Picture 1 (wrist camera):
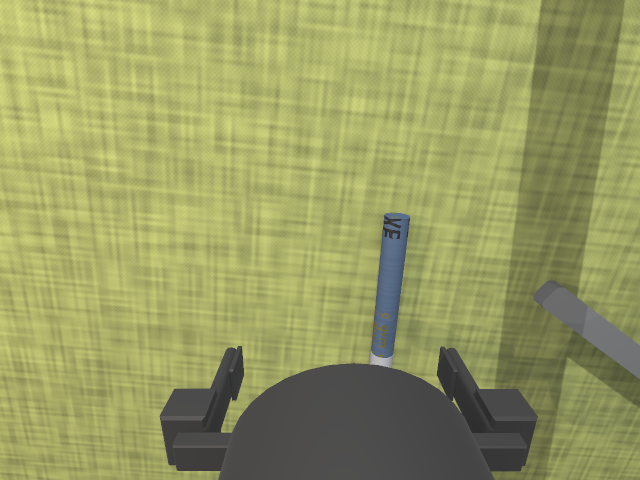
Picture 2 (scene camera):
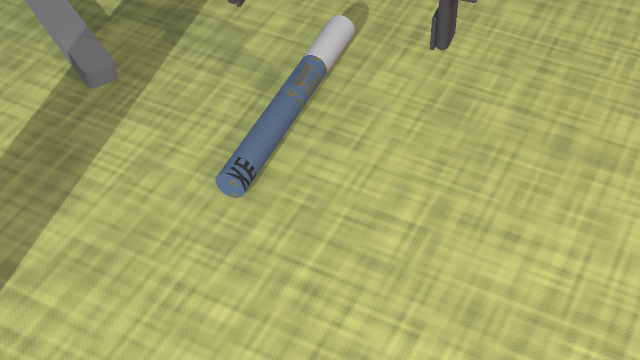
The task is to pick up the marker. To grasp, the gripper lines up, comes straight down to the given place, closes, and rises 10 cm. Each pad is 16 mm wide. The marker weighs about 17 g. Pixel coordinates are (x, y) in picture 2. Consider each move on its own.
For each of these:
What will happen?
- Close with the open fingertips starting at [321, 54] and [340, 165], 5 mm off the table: A finger hits the marker on the way in.
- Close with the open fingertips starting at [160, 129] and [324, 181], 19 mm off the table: The fingers miss it, and close on air.
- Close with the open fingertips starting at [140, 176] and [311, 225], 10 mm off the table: The fingers miss it, and close on air.
